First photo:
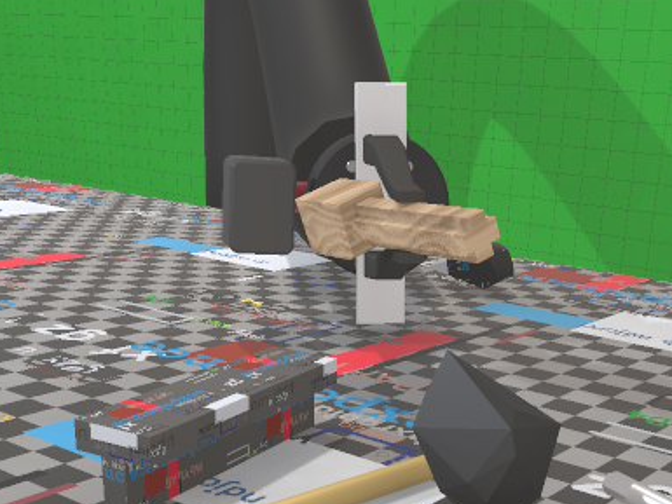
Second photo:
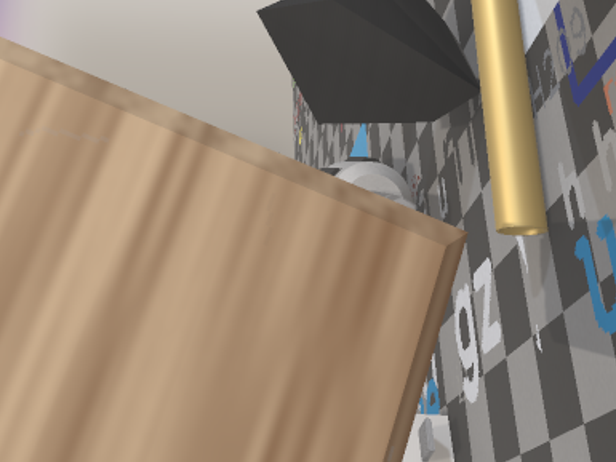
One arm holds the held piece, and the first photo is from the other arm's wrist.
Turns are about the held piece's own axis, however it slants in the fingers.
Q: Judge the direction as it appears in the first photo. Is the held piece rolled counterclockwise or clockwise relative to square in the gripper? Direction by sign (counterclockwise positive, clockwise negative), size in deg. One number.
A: 20
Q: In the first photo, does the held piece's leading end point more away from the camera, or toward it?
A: Toward
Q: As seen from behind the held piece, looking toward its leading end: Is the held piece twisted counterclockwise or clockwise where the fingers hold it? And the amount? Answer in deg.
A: 20° clockwise
